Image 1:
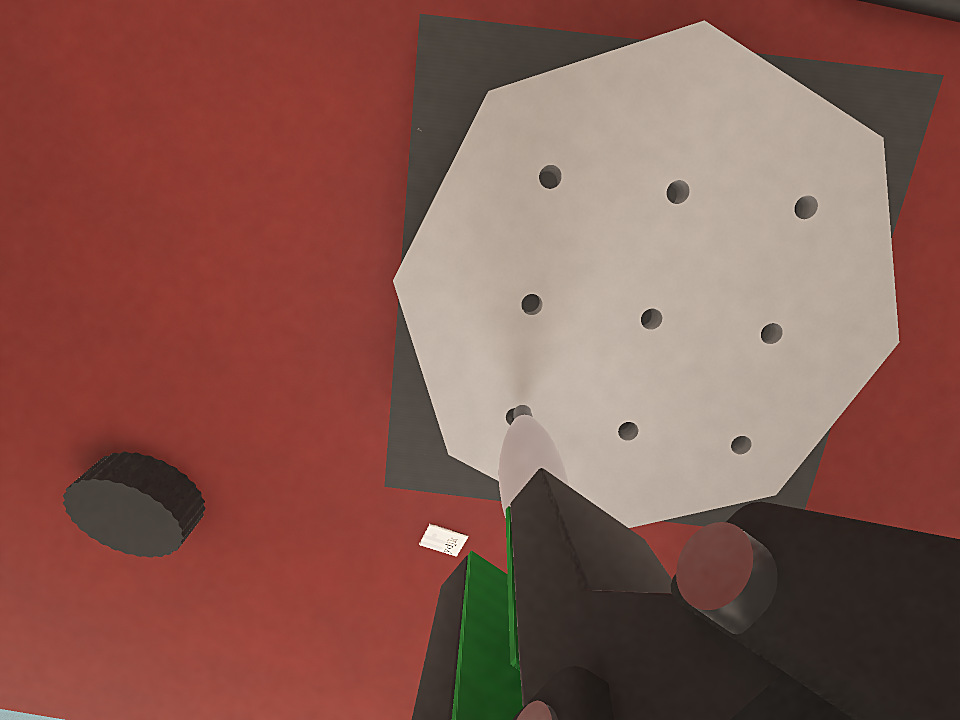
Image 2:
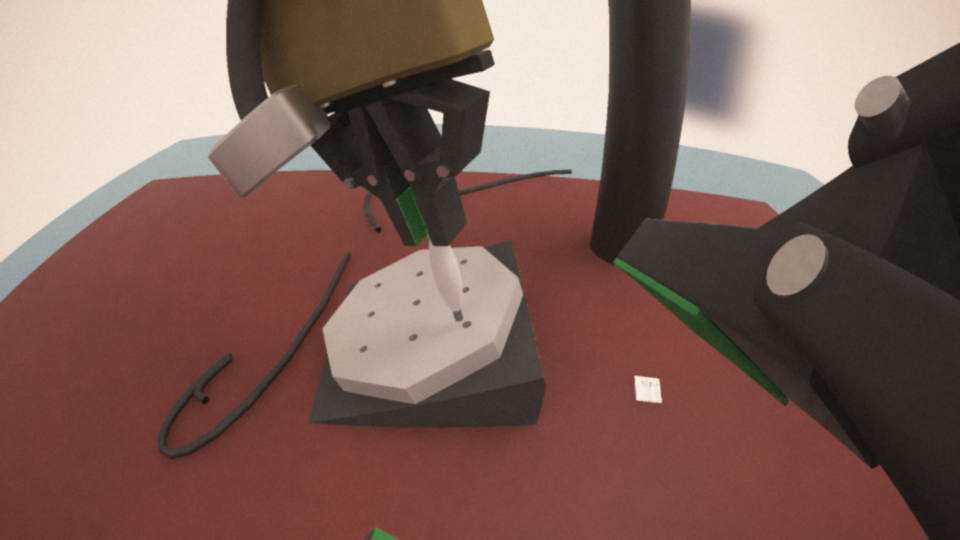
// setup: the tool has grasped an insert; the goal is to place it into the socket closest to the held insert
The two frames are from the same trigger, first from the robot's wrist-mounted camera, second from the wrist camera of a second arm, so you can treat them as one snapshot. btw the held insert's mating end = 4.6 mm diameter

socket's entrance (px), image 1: (515, 417)
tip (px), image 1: (522, 412)
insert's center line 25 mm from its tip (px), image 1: (530, 465)
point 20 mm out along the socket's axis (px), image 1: (519, 449)
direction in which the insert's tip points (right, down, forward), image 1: [0.03, -0.31, 0.95]
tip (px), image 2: (459, 318)
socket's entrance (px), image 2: (466, 324)
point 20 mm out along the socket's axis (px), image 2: (455, 295)
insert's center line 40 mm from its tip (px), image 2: (440, 253)
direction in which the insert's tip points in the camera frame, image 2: [0.20, 0.81, 0.55]
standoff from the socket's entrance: 4.0 mm
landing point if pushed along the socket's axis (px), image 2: (461, 324)
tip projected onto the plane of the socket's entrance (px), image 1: (521, 407)
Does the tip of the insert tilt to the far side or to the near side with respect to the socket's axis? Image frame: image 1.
near side
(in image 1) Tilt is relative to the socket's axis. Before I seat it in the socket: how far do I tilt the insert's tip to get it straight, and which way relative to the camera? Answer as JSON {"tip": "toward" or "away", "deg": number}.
{"tip": "away", "deg": 5.3}
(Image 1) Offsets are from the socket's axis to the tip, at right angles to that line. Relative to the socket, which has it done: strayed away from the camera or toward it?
toward
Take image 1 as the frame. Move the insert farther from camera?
Yes
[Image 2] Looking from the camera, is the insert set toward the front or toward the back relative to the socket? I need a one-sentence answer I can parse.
It is set toward the back.
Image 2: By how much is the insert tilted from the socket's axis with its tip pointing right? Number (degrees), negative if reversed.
-5.3
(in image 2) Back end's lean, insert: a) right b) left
a
